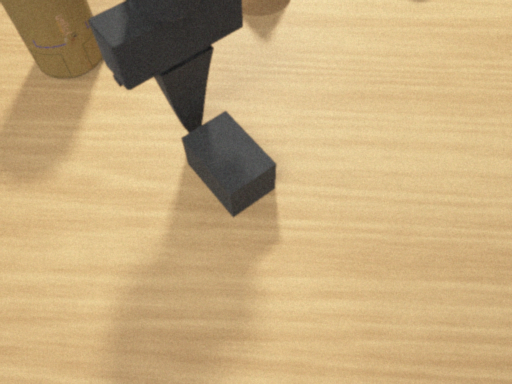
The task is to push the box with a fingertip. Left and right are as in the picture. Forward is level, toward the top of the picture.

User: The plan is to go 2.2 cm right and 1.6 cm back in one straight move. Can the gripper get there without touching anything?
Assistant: No.
